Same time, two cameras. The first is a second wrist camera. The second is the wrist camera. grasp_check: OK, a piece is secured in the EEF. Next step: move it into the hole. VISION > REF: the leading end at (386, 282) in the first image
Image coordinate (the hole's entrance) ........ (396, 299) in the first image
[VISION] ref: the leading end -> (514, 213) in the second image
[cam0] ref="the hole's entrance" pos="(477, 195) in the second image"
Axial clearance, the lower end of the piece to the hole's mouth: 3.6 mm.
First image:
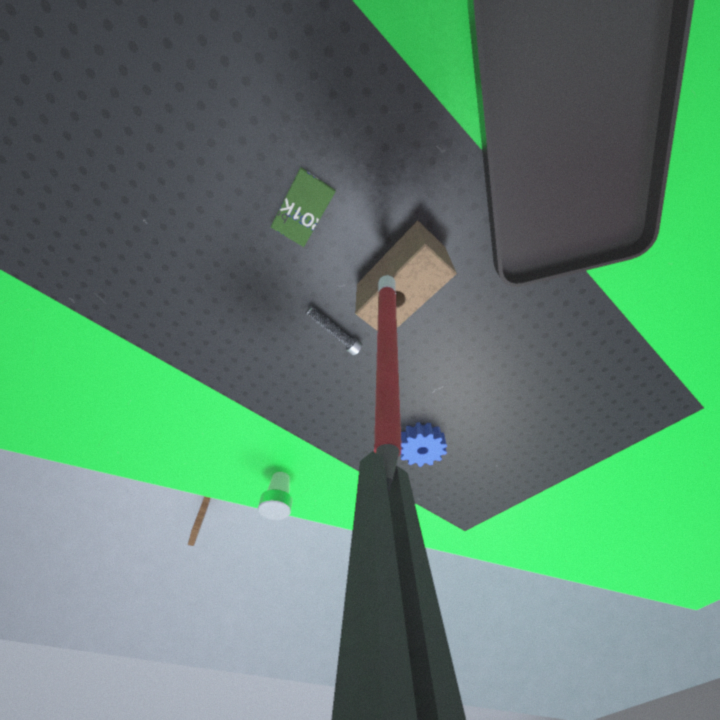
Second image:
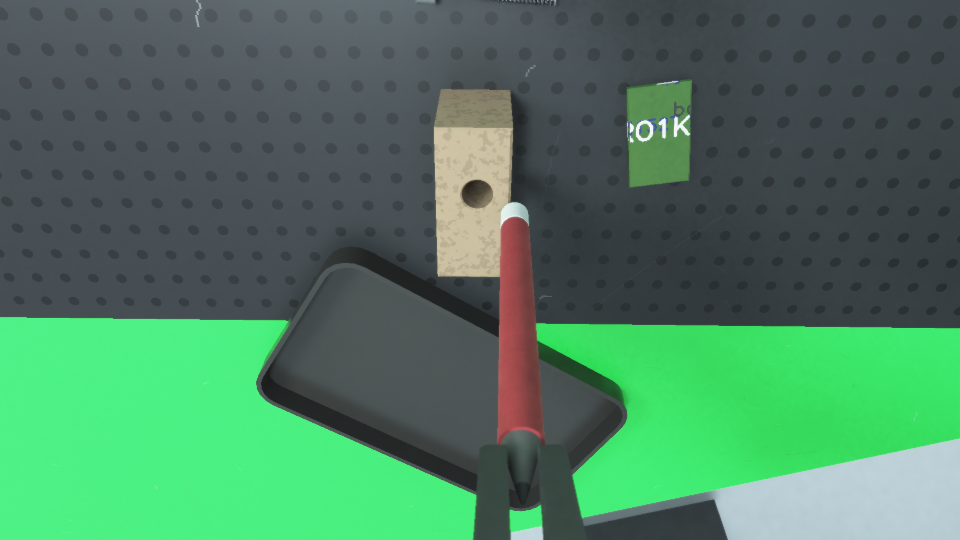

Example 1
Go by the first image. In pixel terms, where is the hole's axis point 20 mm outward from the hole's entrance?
(398, 315)
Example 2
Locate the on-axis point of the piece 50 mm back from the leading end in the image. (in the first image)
(387, 331)
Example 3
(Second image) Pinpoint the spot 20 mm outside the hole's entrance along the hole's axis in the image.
(476, 220)
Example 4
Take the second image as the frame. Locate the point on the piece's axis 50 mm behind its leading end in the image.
(516, 278)
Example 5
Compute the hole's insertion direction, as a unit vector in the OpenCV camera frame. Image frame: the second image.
[0.01, -0.53, 0.85]
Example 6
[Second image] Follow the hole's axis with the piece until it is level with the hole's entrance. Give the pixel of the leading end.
(514, 209)
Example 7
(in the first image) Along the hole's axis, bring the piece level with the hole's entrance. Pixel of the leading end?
(386, 279)
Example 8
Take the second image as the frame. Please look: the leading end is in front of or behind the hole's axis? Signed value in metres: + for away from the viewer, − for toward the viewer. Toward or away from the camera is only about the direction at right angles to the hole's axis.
+0.006
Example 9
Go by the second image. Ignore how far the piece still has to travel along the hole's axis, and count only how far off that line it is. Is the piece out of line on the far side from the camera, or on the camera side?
On the far side from the camera, 6 mm.
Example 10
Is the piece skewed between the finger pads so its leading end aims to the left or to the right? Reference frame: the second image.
right
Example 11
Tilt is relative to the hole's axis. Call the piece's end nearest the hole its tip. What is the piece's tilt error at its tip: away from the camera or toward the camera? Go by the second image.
The tip is off by 4° away from the camera.
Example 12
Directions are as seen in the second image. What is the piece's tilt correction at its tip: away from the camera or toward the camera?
The tip needs 4° toward the camera.
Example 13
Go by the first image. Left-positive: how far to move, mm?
-5 mm
